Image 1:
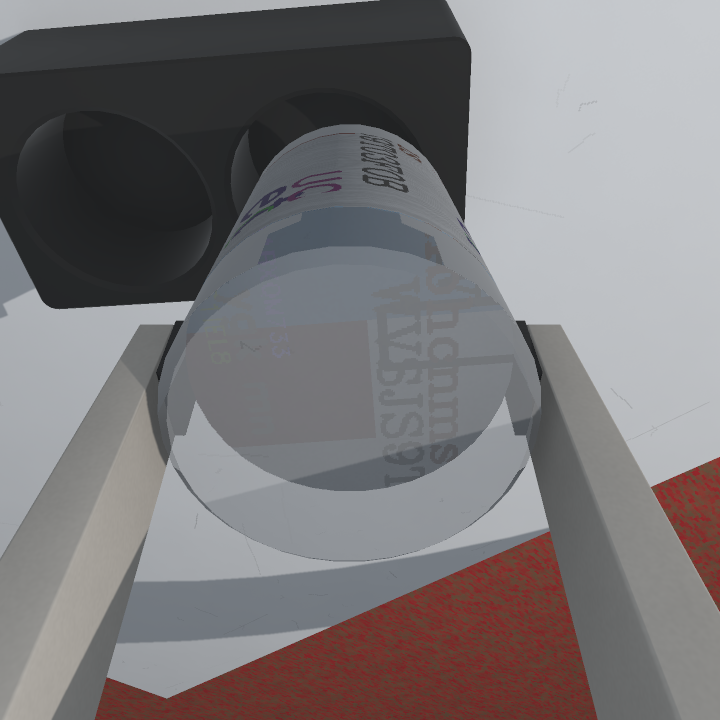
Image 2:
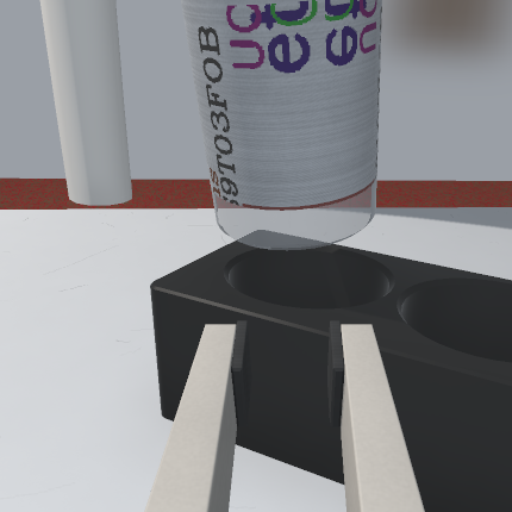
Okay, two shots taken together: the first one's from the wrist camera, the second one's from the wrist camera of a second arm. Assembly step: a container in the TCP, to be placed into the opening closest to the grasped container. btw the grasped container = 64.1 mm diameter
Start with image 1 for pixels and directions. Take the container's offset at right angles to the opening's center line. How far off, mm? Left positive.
-8.3 mm
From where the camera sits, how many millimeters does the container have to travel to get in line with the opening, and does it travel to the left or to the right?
8.3 mm, to the left
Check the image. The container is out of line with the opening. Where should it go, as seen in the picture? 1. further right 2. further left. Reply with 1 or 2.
2
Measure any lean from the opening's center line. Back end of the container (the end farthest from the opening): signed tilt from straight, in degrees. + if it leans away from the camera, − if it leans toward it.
-11°
